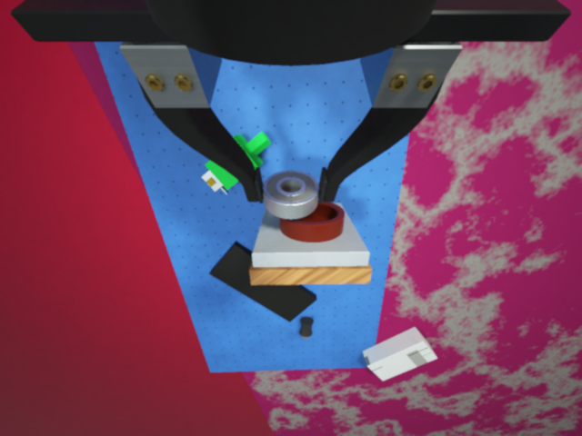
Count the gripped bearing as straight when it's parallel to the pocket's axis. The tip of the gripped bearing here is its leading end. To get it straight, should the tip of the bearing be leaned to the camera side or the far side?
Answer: Lean it 21° to the camera side.
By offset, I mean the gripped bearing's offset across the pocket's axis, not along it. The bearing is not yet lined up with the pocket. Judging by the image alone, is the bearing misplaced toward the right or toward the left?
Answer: Toward the left
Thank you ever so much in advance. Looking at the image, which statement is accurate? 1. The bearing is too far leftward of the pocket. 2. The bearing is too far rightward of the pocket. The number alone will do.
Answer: 1
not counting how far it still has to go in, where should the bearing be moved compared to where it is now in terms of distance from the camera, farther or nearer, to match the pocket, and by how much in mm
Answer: farther, 8 mm
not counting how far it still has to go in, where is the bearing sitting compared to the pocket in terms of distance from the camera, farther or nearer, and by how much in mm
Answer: nearer, 8 mm
